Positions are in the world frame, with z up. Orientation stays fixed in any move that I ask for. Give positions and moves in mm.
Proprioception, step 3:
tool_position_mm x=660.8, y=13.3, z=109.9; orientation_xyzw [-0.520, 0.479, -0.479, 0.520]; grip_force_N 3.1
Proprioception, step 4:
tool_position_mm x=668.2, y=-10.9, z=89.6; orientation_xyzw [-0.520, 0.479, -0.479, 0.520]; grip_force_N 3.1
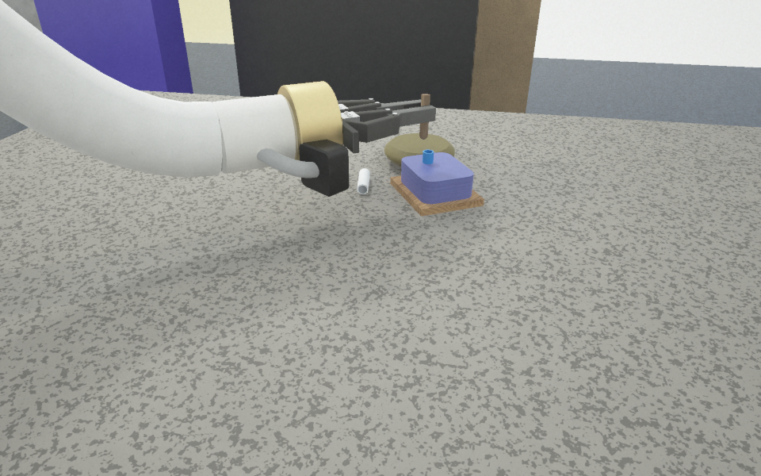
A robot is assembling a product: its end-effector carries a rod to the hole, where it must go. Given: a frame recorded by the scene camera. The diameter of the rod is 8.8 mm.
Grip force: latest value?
3.1 N
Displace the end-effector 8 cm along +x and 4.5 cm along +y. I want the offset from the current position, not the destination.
x=80.0, y=45.0, z=0.0
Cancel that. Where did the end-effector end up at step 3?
x=660.8, y=13.3, z=109.9
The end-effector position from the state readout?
x=668.2, y=-10.9, z=89.6
